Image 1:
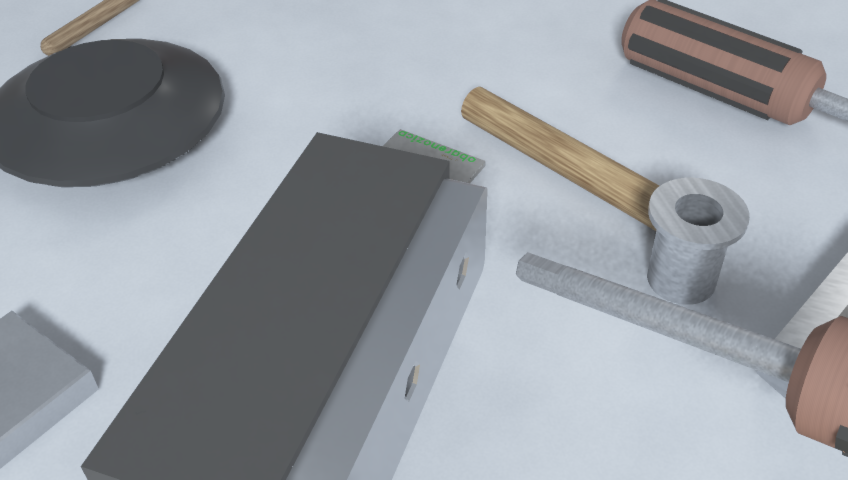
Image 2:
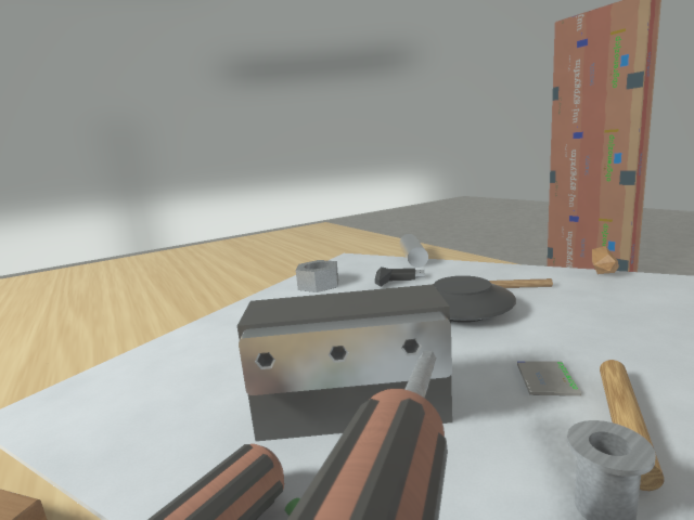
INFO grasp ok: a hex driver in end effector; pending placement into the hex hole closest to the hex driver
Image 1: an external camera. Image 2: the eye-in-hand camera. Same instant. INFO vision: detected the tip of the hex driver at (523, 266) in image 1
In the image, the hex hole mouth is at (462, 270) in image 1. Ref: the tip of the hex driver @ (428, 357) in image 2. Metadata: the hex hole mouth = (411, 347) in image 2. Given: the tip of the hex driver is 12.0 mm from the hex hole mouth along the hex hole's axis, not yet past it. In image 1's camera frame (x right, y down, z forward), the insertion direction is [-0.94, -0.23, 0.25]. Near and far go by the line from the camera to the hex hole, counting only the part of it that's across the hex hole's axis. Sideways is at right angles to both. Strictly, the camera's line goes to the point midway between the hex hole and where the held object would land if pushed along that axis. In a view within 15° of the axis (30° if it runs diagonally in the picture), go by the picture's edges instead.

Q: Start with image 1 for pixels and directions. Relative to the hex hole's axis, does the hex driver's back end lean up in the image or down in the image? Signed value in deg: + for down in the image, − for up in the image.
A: 5.9
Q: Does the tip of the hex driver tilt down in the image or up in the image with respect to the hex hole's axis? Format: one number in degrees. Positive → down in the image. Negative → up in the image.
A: -5.9
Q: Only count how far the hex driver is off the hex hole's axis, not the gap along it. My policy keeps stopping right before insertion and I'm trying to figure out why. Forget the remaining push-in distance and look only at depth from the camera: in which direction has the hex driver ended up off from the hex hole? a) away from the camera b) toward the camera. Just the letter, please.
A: a
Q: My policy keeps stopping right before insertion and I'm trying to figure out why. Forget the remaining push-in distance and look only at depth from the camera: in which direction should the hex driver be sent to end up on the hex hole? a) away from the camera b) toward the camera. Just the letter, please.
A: b
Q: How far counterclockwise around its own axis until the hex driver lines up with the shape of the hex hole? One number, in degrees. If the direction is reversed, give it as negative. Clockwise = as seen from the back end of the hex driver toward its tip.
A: 3.5
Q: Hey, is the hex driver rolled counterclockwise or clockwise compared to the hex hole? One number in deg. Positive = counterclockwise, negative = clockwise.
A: -3.5
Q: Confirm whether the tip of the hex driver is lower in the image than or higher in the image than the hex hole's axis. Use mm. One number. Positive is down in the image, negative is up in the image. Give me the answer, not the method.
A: -4.1
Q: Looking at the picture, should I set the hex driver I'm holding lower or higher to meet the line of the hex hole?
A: lower
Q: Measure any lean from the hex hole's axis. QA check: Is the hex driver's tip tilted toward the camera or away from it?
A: The tip is tilted 20.2° away from the camera.
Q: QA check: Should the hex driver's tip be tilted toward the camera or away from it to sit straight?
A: The tip should be tilted 20.2° toward the camera.
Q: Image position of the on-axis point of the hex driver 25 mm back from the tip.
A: (628, 304)
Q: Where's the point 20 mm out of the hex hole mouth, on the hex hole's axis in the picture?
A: (554, 293)
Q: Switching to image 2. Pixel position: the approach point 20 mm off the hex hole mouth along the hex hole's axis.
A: (421, 370)
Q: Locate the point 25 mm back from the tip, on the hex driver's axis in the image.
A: (420, 379)
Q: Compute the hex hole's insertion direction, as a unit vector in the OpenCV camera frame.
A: [-0.03, -0.25, 0.97]
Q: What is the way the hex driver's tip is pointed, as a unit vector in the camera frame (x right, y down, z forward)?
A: [0.29, -0.08, 0.95]
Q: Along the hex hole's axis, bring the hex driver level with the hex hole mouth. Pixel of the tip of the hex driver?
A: (422, 343)
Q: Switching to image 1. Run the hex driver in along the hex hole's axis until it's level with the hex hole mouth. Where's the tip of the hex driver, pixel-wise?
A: (469, 253)
